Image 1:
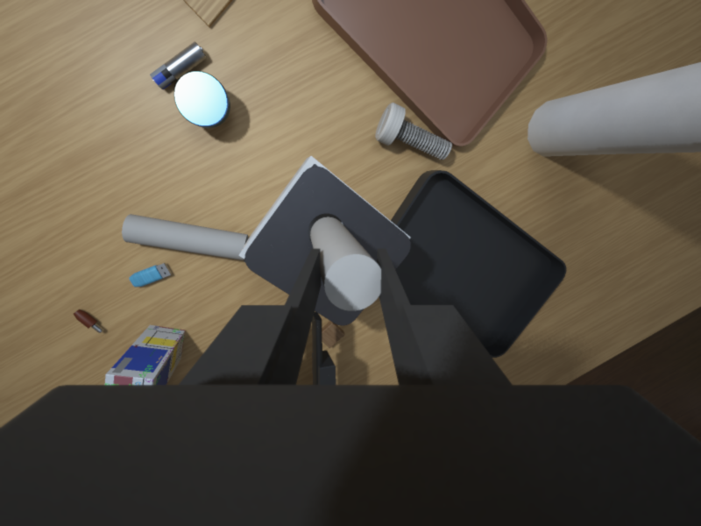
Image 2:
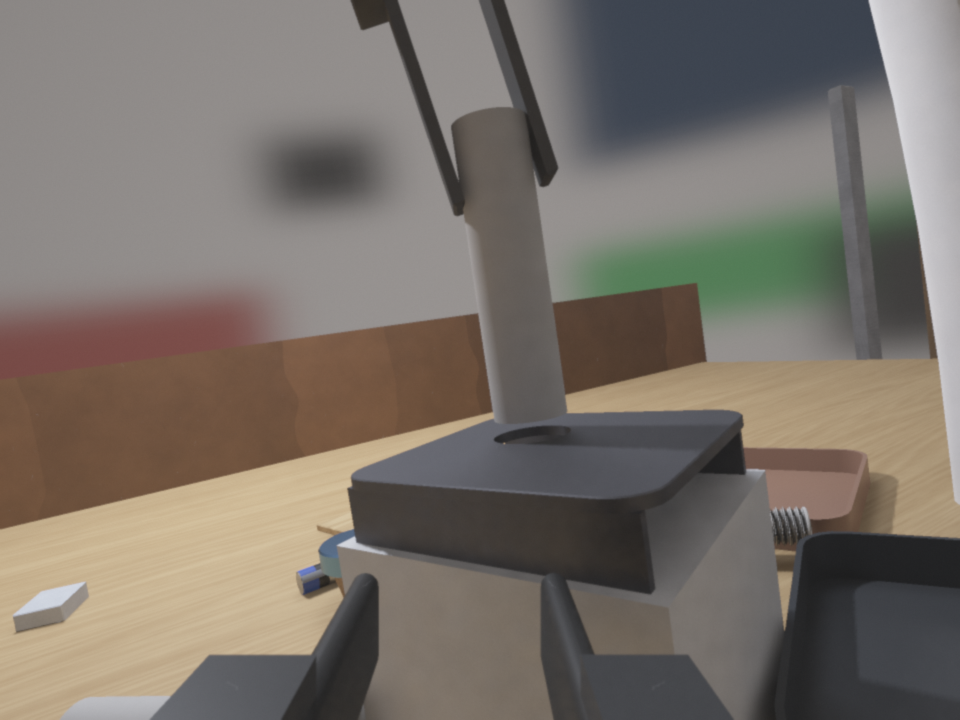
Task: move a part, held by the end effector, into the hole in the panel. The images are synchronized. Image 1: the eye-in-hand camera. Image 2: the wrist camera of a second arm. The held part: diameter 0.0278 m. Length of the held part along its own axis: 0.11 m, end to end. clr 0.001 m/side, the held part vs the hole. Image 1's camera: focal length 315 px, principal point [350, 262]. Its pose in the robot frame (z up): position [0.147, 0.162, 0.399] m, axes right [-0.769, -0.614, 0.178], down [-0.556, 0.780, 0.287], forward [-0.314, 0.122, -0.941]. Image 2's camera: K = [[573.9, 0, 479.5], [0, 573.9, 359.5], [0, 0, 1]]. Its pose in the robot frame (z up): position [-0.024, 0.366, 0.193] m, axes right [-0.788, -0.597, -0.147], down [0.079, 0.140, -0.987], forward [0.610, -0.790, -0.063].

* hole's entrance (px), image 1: [326, 231]
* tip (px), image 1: [328, 234]
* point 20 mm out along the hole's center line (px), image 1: [329, 237]
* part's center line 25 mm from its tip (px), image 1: [331, 241]
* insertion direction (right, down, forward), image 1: [-0.18, -0.29, 0.94]
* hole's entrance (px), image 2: [532, 434]
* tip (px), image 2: [530, 415]
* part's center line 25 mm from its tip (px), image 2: [521, 350]
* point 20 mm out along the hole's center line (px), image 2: [524, 382]
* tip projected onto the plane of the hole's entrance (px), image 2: [533, 434]
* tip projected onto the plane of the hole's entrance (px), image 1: [327, 232]
